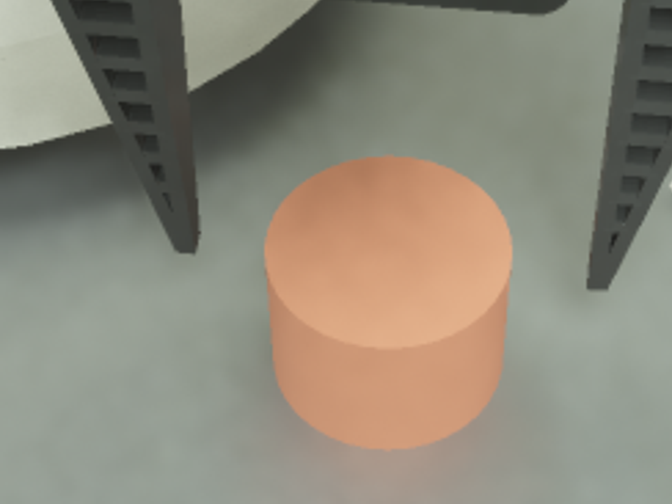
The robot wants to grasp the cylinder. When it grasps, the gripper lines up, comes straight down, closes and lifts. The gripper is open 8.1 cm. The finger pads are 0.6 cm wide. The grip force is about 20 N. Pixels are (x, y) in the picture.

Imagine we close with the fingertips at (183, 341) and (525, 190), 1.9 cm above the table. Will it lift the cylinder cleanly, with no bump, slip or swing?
Yes.
